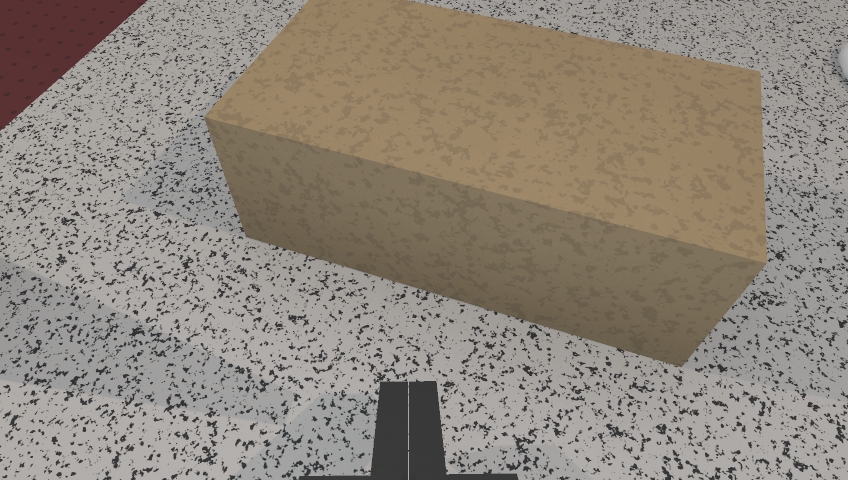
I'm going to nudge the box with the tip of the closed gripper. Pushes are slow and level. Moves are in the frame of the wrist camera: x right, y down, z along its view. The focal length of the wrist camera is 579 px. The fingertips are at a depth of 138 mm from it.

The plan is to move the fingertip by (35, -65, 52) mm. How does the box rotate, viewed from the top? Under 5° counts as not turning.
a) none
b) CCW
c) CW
b

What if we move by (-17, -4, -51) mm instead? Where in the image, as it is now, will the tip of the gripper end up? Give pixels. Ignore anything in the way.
(284, 469)

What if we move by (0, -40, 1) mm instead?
(408, 234)

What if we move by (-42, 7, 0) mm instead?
(230, 433)
